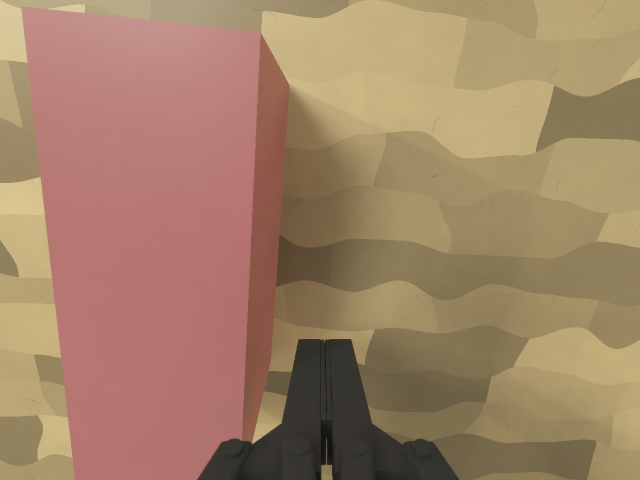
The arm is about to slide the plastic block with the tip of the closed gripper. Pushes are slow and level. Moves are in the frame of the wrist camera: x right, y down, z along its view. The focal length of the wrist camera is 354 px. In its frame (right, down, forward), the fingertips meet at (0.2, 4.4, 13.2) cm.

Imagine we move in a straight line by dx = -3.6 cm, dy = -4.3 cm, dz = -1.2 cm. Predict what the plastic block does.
It slides, and turns counterclockwise by about 5° (seen from above).

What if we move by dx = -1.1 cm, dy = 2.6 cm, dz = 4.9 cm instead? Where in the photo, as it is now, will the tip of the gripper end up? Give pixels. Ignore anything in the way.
(302, 376)

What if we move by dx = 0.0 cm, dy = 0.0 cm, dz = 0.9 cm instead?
(324, 350)

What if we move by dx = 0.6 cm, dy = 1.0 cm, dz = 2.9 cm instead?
(338, 358)
